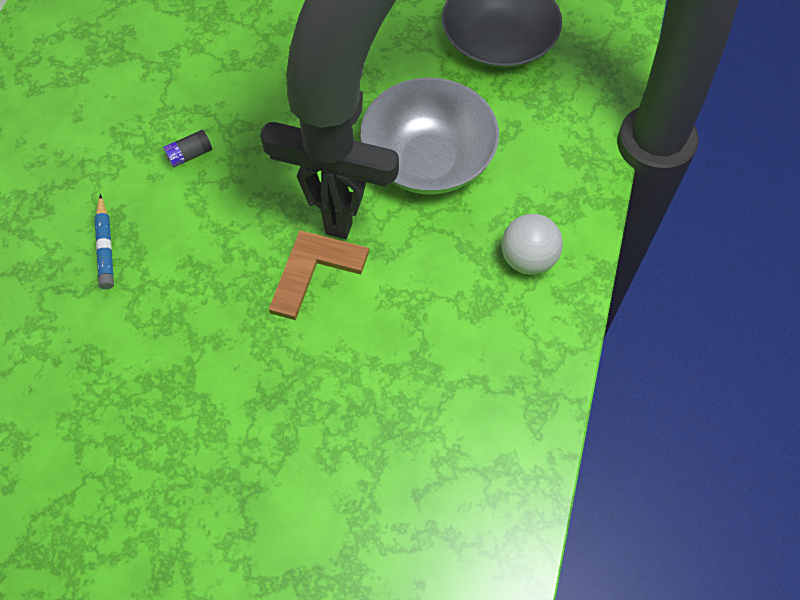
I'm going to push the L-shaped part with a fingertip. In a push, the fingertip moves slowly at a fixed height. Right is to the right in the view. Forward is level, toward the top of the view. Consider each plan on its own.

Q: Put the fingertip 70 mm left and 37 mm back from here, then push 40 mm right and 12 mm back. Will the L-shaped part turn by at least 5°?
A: No

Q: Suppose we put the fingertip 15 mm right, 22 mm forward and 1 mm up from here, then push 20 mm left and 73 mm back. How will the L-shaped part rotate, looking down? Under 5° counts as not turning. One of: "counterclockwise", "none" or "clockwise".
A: clockwise

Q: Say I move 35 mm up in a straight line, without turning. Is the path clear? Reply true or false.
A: true
